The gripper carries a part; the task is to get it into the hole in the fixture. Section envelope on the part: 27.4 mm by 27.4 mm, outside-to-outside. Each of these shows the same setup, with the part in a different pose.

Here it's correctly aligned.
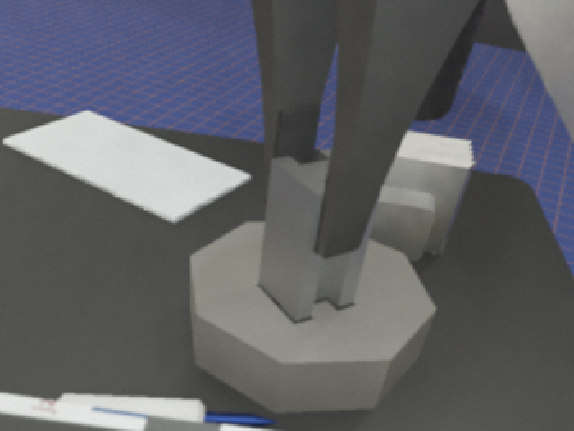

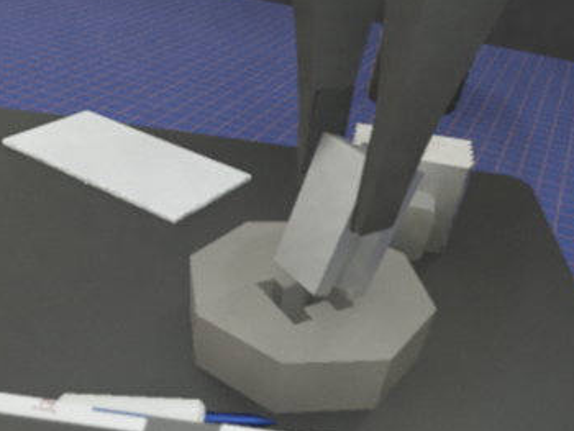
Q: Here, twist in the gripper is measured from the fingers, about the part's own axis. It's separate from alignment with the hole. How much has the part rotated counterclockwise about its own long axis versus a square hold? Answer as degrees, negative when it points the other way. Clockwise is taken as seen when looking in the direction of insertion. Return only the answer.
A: 0

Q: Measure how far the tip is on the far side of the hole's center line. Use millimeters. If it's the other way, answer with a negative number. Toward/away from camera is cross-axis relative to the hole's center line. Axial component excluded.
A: 4.5

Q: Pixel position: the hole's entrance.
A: [305, 293]

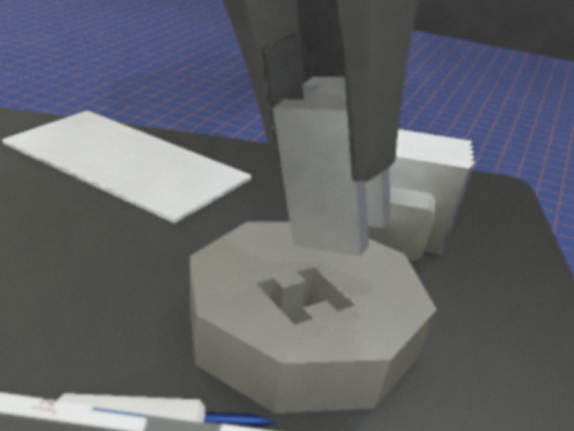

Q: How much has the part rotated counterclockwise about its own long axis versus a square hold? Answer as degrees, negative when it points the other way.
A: 15

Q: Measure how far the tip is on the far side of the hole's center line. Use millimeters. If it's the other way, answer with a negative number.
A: 8.9

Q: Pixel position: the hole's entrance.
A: [305, 293]

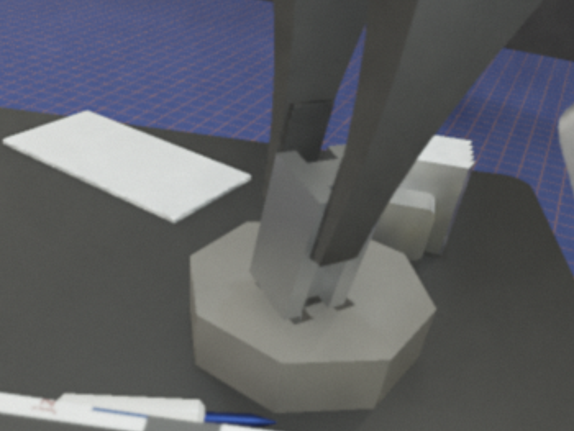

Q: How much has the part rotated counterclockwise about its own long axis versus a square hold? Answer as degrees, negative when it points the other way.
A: 0

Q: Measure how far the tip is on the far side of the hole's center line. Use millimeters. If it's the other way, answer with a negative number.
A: -5.2

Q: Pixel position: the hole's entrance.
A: [305, 293]

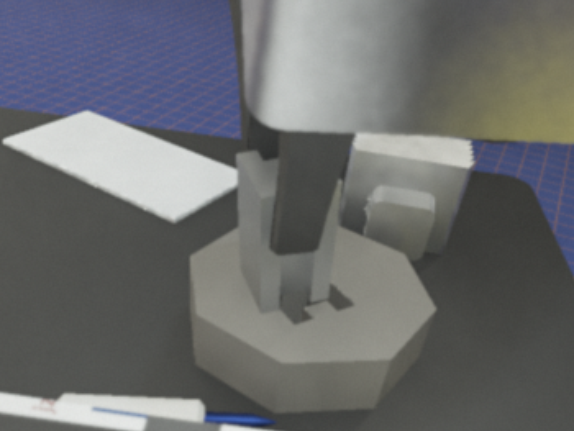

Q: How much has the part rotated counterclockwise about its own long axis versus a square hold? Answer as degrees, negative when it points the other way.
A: 0

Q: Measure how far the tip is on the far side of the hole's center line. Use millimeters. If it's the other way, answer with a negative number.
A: 0.4

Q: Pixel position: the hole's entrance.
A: [305, 293]

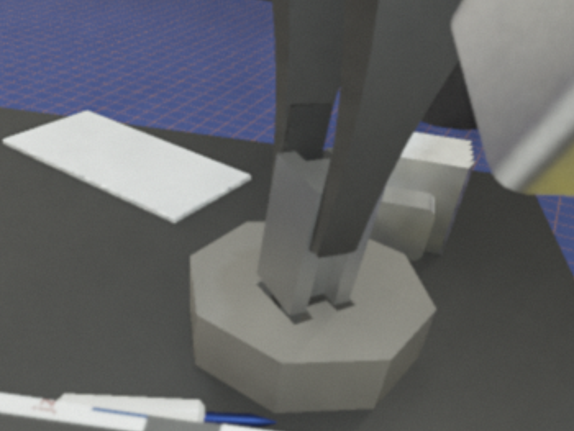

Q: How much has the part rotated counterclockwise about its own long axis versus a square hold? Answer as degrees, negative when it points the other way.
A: 4

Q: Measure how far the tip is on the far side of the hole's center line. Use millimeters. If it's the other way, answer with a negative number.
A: 2.0

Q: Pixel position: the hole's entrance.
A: [305, 293]

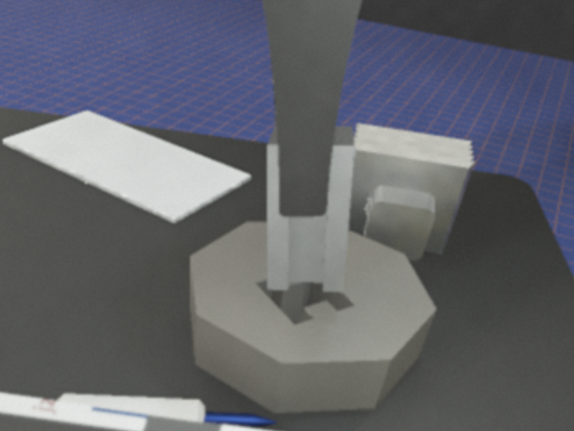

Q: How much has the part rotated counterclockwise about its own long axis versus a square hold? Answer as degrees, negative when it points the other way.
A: -6

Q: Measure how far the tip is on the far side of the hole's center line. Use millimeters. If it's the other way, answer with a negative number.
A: -2.7

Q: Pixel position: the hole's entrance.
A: [305, 293]

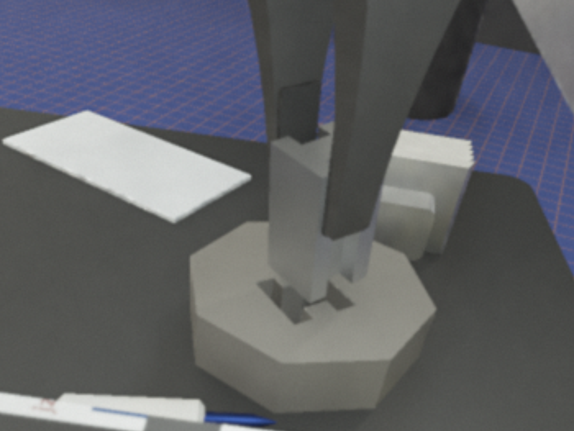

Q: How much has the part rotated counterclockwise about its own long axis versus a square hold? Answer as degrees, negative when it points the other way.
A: 4

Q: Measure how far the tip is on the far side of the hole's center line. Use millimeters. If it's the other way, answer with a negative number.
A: 2.7

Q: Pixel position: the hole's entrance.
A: [305, 293]
